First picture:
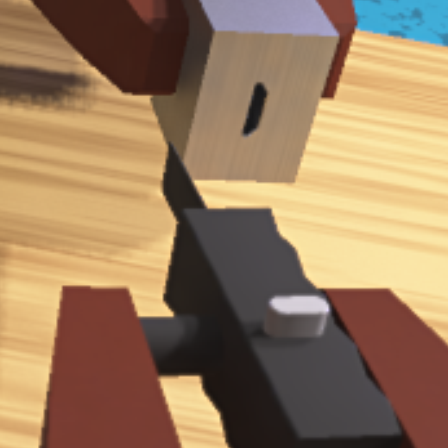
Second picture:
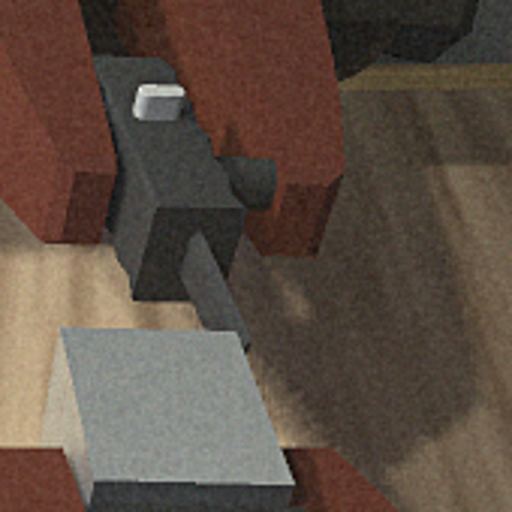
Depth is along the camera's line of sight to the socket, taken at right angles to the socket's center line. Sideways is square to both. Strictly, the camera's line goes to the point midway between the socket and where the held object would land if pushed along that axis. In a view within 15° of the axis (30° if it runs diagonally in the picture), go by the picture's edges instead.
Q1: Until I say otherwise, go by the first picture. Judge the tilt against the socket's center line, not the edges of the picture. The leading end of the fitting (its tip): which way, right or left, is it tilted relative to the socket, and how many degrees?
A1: Left, 4.1°

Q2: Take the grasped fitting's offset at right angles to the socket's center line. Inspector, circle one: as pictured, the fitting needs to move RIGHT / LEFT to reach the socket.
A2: Right
